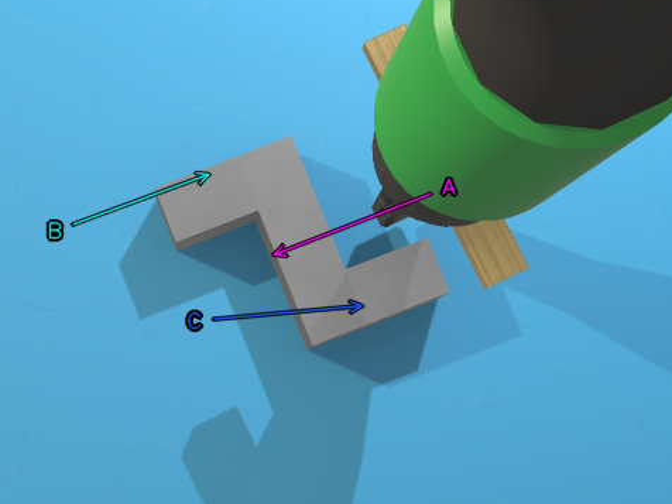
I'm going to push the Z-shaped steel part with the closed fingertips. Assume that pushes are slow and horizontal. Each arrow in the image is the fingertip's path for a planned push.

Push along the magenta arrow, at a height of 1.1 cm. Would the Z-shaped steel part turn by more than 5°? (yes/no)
no
